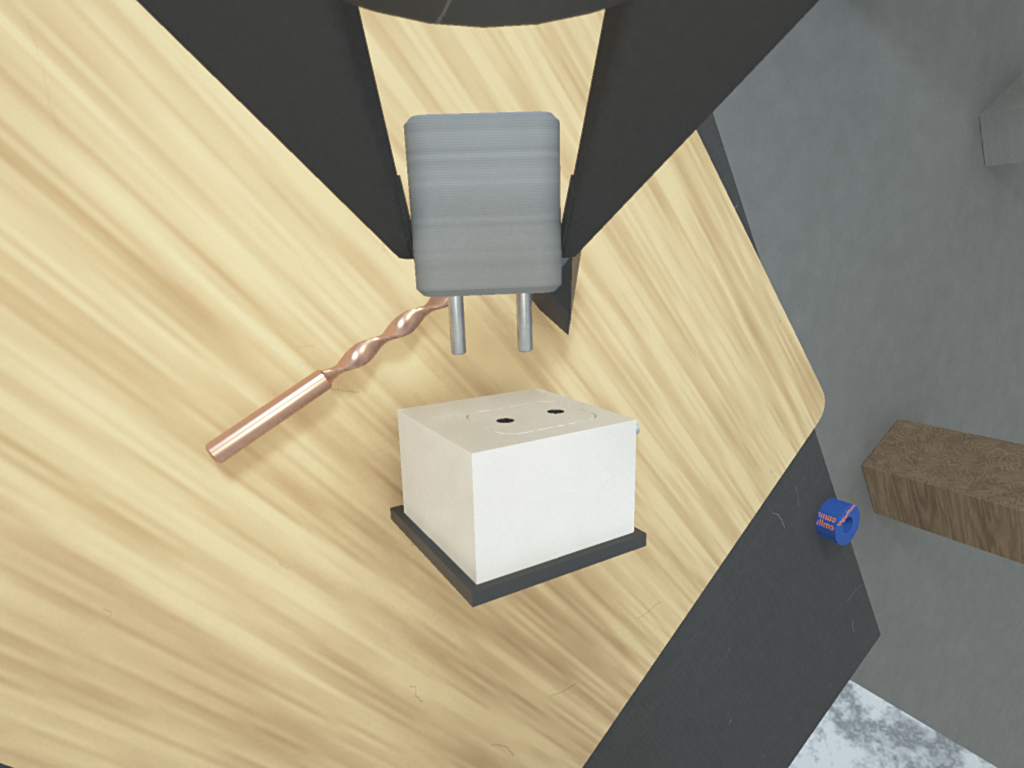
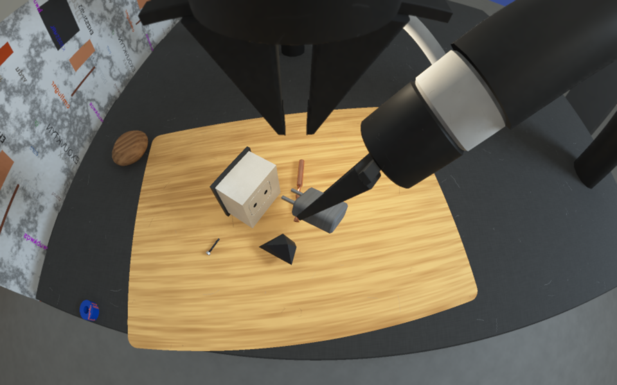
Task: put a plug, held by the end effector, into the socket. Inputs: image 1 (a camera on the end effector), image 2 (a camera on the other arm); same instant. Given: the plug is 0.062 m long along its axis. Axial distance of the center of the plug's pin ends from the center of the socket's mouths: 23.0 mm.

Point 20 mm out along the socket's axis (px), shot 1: (530, 353)
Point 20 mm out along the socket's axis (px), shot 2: (275, 207)

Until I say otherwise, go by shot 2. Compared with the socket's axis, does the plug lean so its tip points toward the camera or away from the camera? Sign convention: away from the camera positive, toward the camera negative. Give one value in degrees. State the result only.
1.3
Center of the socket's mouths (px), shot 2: (260, 198)
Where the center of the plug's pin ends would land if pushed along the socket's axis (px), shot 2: (269, 183)
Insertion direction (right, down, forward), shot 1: [0.02, 0.98, 0.21]
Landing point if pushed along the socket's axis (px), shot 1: (494, 429)
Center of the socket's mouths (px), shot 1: (531, 415)

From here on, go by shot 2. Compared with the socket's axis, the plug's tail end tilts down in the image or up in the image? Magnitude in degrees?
3.0 degrees up

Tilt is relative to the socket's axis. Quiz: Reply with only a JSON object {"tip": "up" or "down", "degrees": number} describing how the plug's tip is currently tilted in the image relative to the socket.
{"tip": "down", "degrees": 3.0}
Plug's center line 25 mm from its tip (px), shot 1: (488, 263)
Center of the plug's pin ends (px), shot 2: (286, 193)
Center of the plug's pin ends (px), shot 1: (492, 352)

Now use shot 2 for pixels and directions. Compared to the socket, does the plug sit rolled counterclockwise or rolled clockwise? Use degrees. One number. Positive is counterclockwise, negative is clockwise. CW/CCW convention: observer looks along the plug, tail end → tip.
-28.4

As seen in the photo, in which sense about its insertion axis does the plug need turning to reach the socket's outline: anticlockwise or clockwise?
anticlockwise
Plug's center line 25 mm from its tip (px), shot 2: (307, 203)
